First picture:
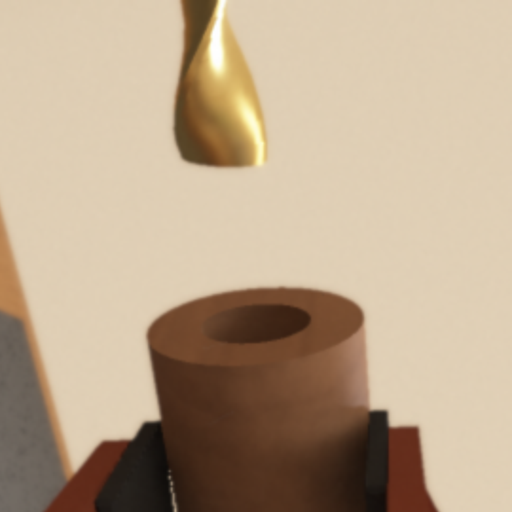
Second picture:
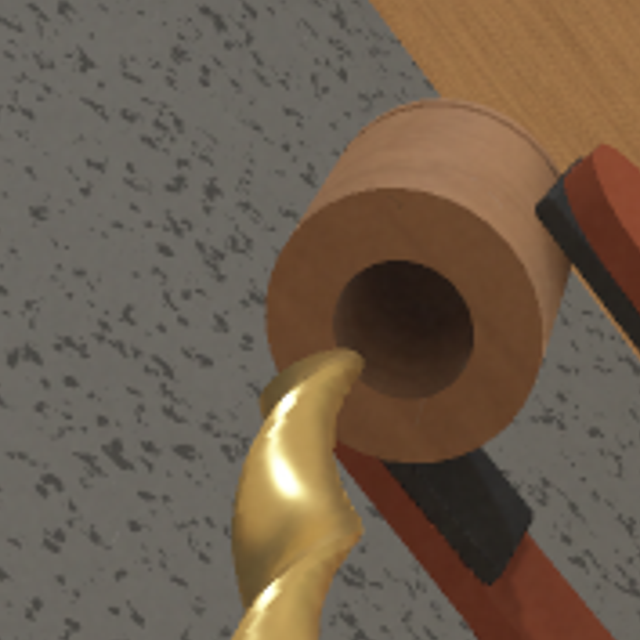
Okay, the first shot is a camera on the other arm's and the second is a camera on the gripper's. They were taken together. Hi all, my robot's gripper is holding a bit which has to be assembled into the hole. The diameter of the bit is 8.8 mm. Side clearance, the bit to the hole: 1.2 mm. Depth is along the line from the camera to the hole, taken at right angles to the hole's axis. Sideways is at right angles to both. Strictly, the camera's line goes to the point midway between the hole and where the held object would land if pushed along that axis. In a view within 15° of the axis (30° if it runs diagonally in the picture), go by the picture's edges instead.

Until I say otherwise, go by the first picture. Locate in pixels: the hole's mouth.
(255, 323)

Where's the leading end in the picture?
(223, 158)

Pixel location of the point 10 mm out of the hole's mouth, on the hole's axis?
(244, 223)

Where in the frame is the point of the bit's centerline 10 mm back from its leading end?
(209, 52)

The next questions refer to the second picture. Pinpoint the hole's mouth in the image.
(403, 331)

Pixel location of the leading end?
(310, 383)

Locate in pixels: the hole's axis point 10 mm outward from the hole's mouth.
(379, 382)

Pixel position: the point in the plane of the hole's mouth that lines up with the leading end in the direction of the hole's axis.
(351, 305)

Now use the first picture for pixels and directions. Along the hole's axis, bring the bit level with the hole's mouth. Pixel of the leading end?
(242, 310)

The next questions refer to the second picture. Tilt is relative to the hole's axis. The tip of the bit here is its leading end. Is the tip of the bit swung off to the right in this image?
No.

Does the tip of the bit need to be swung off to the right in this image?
Yes.

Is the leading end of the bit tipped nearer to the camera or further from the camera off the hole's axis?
Nearer

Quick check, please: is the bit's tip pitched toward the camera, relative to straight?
Yes
